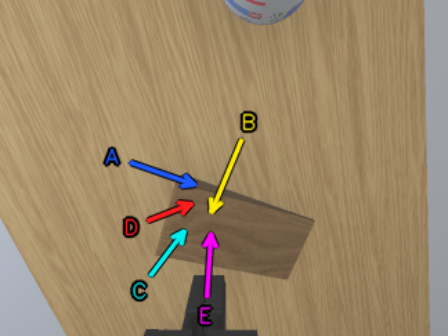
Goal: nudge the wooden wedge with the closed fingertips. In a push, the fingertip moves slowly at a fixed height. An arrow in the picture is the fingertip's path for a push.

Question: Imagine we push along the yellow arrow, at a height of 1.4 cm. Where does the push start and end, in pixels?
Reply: From [241, 140] to [211, 211]

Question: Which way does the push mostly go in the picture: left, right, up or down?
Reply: down

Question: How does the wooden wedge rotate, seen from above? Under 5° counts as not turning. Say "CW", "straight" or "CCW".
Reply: CCW
